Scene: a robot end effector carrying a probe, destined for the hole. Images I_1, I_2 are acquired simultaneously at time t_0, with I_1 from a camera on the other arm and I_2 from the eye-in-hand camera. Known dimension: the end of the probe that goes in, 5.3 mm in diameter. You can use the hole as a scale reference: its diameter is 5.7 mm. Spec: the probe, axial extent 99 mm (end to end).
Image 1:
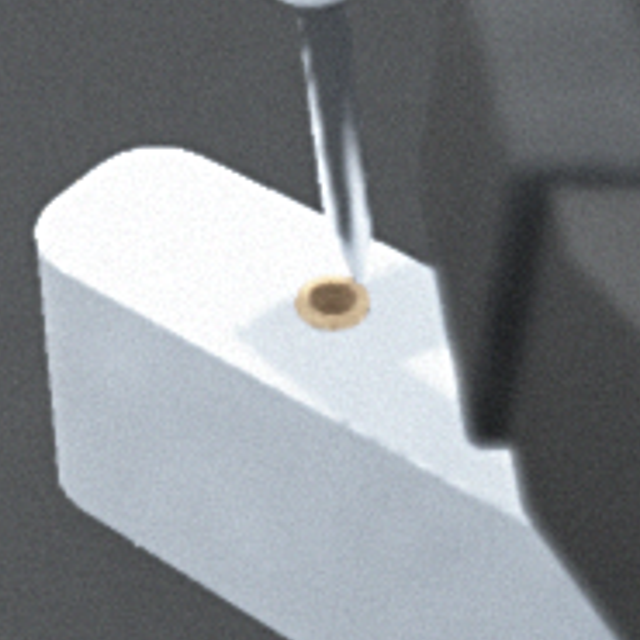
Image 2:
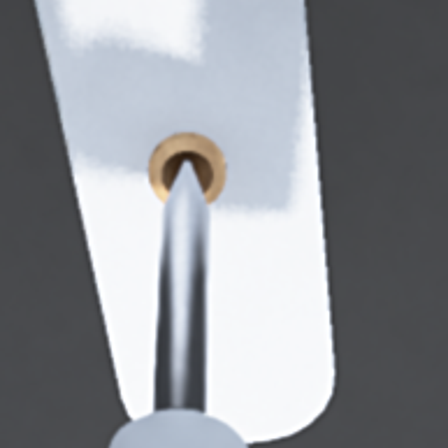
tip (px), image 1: (358, 282)
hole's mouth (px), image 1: (332, 297)
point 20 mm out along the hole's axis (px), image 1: (335, 162)
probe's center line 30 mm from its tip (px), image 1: (327, 45)
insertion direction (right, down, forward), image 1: [0.05, 0.79, 0.61]
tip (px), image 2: (187, 164)
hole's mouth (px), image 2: (187, 175)
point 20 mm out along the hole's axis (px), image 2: (186, 279)
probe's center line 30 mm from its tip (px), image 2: (181, 383)
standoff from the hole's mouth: 5.0 mm
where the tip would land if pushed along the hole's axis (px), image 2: (187, 140)
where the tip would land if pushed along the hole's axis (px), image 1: (357, 315)
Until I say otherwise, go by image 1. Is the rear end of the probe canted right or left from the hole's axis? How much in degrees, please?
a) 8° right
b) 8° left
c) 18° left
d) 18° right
b
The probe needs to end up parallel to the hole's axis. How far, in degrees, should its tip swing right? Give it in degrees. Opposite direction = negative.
-8
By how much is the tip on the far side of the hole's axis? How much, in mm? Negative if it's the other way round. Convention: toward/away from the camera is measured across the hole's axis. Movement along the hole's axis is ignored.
-2.7
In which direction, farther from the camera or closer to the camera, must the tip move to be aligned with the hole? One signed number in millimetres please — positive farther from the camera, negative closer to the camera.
+2.7
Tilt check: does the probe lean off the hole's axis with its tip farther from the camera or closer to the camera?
closer
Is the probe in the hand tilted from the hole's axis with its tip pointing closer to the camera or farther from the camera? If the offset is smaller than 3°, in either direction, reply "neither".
closer
